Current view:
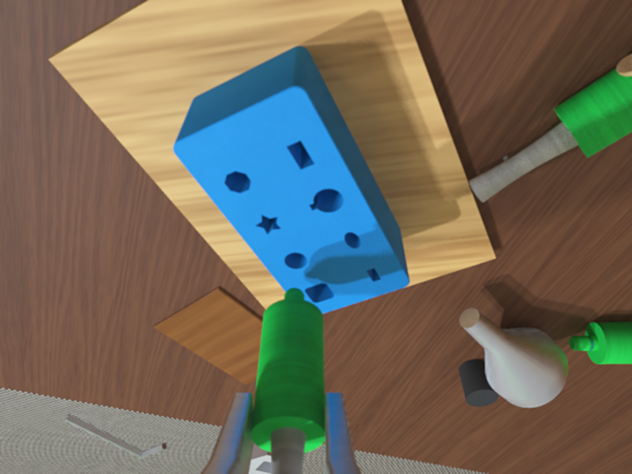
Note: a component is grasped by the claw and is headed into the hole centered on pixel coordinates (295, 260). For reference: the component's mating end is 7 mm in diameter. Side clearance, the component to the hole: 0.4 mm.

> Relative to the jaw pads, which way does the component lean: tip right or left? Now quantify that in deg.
0°
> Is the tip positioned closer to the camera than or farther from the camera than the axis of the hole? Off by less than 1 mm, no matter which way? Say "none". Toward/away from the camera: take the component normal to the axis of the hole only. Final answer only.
farther
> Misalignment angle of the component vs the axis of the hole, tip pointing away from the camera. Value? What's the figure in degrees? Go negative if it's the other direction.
+1
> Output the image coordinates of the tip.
(294, 293)
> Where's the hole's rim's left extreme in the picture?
(284, 260)
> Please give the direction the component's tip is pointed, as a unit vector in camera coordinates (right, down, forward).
[-0.01, -0.64, 0.77]
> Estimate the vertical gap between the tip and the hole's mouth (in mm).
8
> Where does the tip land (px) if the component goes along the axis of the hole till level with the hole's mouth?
(295, 277)
